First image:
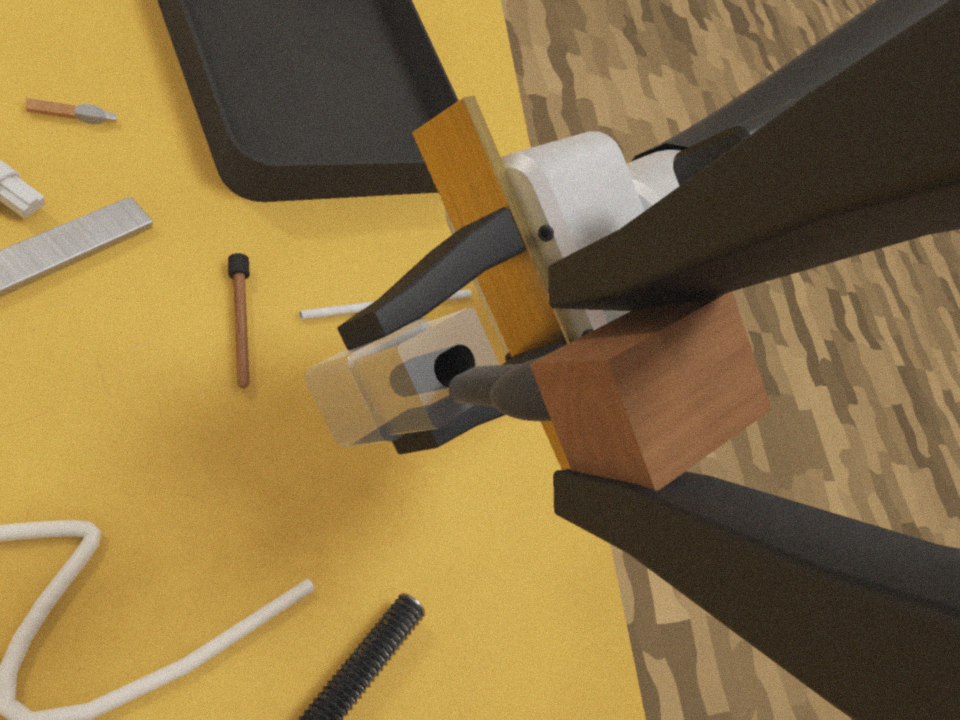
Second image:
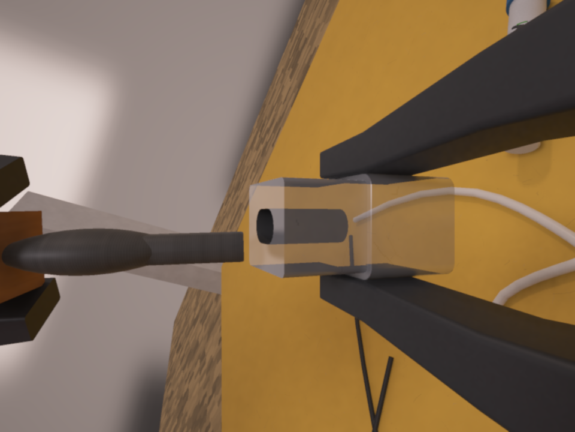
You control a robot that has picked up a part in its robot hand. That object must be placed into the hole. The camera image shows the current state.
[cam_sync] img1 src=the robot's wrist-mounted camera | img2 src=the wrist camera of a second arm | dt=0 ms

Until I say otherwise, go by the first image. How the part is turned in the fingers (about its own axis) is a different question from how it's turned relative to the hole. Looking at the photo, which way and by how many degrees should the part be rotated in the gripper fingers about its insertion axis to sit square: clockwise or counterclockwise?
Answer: clockwise, 23°
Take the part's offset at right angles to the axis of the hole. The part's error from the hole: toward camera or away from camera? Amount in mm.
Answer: Toward camera, 0.8 mm.
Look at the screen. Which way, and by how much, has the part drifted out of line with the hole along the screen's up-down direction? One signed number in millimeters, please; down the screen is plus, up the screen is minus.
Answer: +4.8 mm
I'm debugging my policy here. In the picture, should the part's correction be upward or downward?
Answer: Upward
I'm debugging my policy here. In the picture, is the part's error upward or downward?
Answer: Downward
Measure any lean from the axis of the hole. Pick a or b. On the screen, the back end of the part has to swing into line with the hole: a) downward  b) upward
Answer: b
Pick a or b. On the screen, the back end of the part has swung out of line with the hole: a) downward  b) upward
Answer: a
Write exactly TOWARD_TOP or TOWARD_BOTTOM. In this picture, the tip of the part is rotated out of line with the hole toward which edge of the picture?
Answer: TOWARD_TOP
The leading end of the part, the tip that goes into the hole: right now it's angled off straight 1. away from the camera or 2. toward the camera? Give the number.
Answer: 1
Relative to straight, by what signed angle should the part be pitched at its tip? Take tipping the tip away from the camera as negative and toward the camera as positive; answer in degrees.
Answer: +14°
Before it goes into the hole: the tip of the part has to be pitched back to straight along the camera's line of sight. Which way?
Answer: Toward the lens
